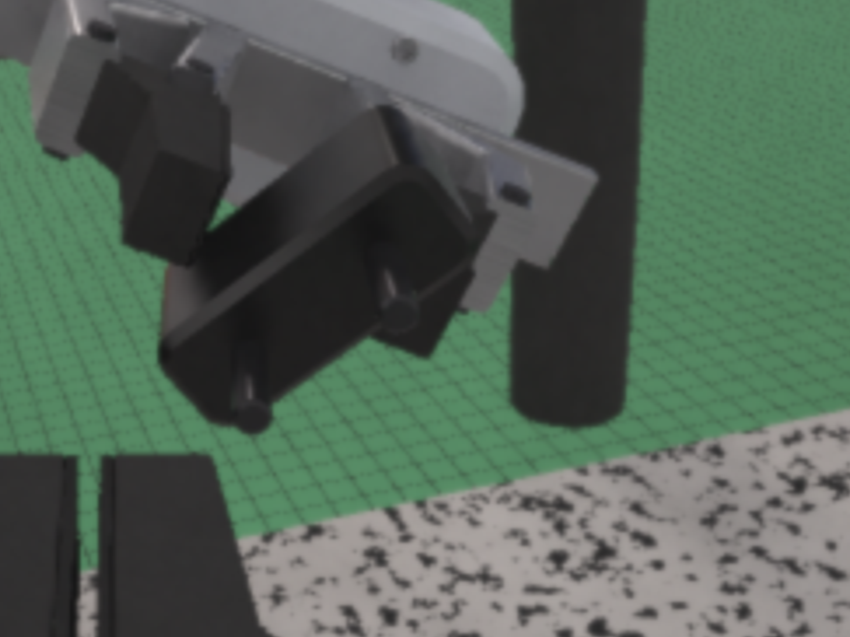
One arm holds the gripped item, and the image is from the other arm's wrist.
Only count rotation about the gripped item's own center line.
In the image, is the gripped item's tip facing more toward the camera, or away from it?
toward
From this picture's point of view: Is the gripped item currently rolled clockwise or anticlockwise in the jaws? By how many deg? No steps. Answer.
28° clockwise
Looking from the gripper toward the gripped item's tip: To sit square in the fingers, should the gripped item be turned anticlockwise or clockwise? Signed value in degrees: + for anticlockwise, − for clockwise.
-28
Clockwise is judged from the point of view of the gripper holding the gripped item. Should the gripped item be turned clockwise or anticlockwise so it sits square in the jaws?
clockwise
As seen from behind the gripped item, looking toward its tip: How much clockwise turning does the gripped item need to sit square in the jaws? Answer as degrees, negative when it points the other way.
28
